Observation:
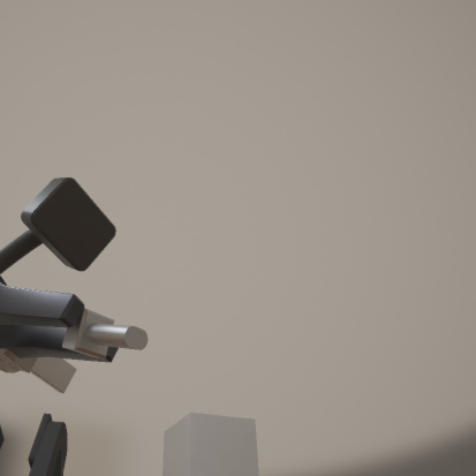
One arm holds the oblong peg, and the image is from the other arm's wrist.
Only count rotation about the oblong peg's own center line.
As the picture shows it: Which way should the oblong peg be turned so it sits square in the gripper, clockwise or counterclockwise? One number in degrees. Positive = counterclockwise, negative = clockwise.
-18
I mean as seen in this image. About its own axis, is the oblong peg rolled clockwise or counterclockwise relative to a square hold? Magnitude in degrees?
Counterclockwise, 18 degrees
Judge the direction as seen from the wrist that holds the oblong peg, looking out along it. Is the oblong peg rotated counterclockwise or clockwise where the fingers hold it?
Clockwise
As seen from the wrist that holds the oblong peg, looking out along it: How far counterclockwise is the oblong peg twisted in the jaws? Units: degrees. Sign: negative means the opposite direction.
-18
